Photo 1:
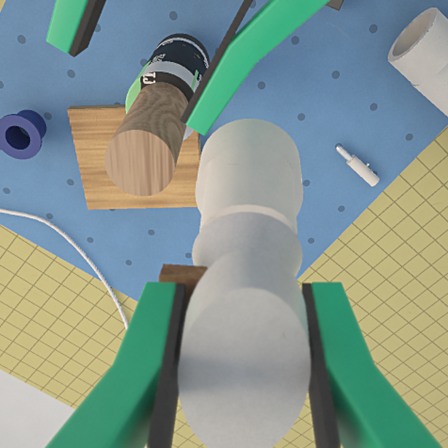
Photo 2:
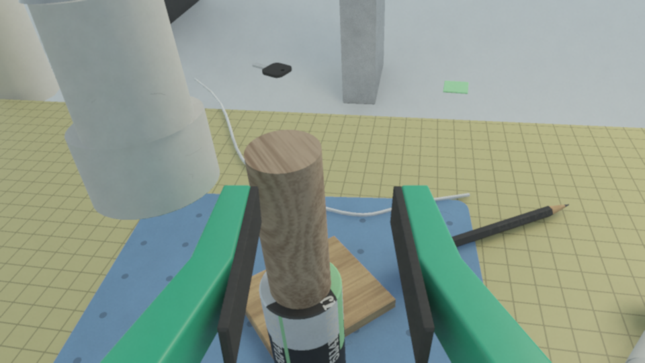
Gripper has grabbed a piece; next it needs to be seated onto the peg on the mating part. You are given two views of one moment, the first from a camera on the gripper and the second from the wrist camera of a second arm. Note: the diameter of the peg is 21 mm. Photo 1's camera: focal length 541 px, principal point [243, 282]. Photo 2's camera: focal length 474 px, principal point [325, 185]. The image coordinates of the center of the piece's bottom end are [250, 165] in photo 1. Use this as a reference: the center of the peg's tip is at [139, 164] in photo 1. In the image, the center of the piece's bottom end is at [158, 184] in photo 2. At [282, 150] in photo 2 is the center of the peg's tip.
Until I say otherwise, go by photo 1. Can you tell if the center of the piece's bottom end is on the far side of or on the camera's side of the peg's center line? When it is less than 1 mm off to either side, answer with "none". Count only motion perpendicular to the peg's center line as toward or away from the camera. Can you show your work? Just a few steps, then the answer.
Photo 1: leading end at [250, 165], peg at [139, 164]
Photo 2: leading end at [158, 184], peg at [282, 150]
Let g be the gap along the axis, d the offset away from photo 1's camera, and s the offset to the right in photo 1
s ≈ 31.9 mm
In photo 1 it looks -13.1 mm out along the axis: 0.41 g + 0.89 d - 0.21 s = -13.1
In photo 2 it looks -4.4 mm out along the axis: 0.84 g + 0.54 d - 0.09 s = -4.4
Solving: g = 4.0 mm, d = -9.0 mm
Final answer: camera's side

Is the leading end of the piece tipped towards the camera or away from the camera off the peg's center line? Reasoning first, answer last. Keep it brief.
If it were straight, the piece would be seen about 22° from end-on
It's seen about 29° from end-on
Its rear end leans 29 - 22 = 7° away from the camera, so its leading end points towards the camera
Final answer: towards
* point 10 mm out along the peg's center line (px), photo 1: [133, 177]
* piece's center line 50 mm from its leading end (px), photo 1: [246, 277]
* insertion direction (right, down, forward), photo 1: [0.00, -0.56, 0.83]
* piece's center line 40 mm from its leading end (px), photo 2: [99, 6]
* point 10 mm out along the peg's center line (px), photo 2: [278, 117]
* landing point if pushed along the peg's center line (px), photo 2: [162, 197]
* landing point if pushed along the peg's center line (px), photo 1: [250, 160]

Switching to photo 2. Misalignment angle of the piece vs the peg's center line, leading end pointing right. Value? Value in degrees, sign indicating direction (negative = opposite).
0

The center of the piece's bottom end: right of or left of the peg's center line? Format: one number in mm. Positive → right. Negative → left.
-31.8

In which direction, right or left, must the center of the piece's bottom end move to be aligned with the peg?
right
